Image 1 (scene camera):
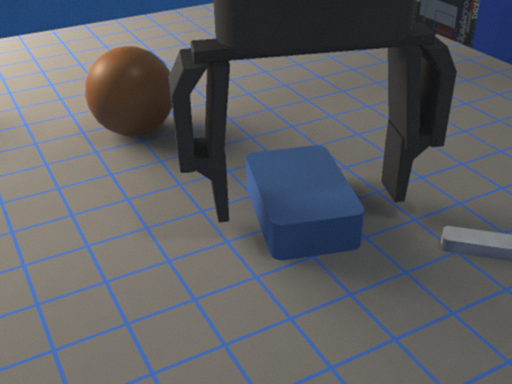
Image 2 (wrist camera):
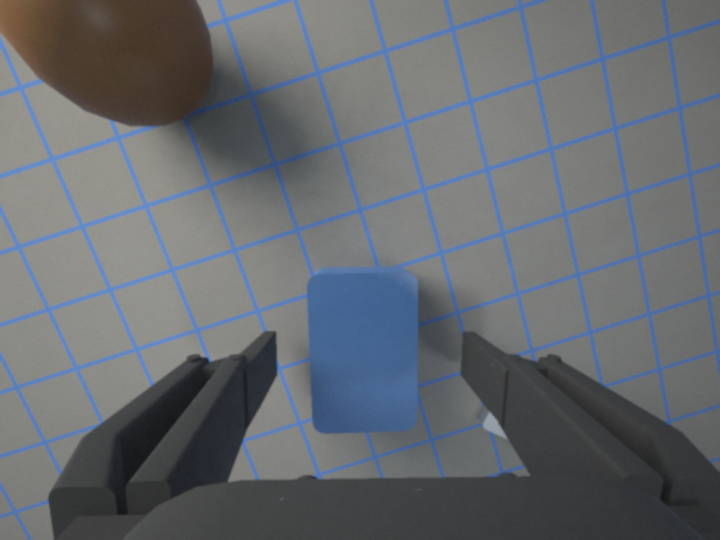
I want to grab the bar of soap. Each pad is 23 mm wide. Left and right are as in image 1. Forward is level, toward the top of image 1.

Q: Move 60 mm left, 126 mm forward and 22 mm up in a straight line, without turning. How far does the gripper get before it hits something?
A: About 101 mm
